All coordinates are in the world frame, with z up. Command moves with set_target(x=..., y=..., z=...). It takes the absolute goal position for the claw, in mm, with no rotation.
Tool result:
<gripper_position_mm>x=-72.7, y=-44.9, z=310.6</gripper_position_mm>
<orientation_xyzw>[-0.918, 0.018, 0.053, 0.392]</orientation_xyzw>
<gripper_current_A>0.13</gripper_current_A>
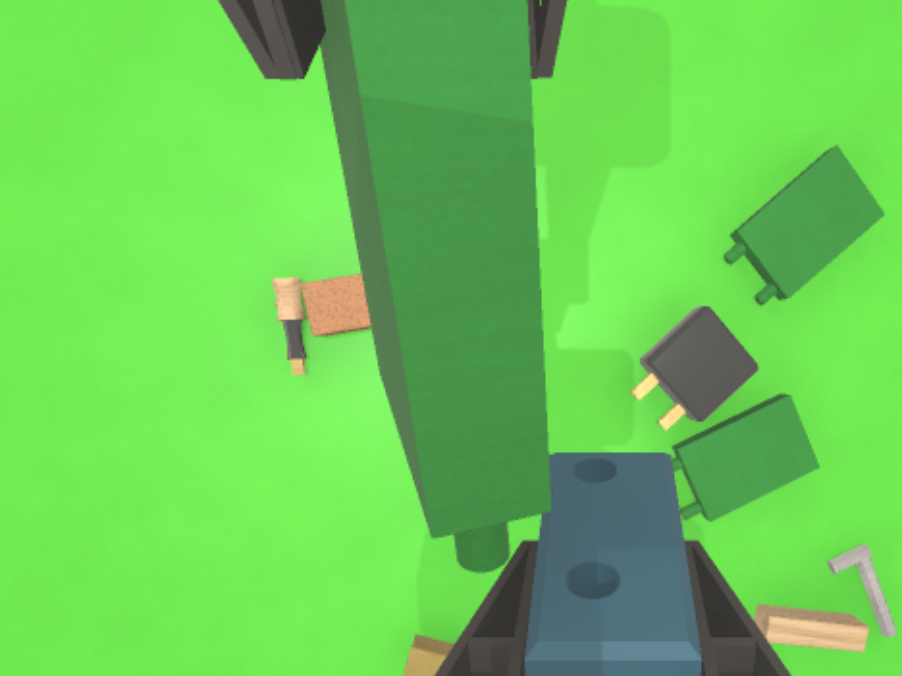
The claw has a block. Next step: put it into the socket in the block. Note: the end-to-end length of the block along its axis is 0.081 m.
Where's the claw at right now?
x=-72.7, y=-44.9, z=310.6
